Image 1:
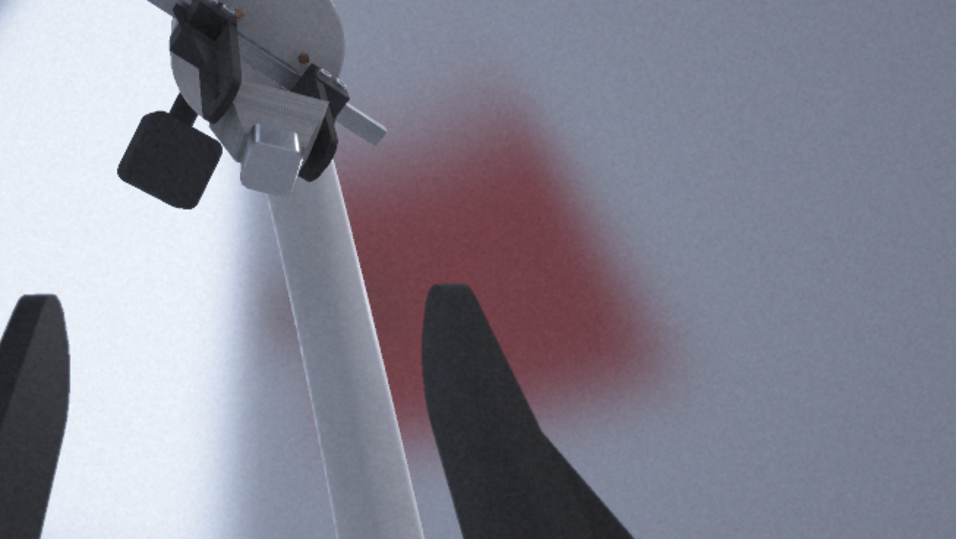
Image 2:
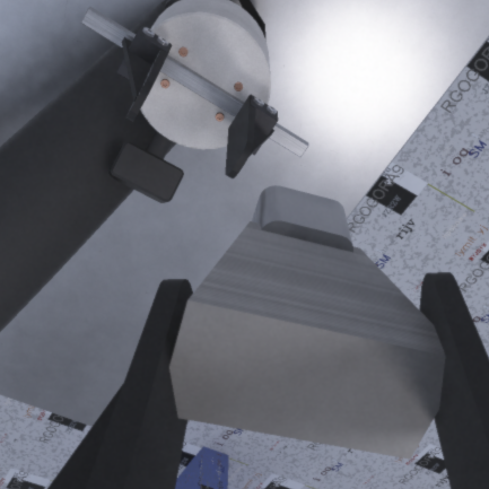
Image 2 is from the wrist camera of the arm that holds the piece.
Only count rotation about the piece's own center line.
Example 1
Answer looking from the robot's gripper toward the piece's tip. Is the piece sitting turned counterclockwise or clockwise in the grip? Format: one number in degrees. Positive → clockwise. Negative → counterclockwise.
19

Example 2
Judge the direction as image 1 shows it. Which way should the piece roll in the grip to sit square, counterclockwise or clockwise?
clockwise

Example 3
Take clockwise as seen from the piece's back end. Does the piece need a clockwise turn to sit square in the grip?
no

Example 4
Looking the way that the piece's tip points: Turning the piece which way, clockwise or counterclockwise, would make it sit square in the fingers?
counterclockwise
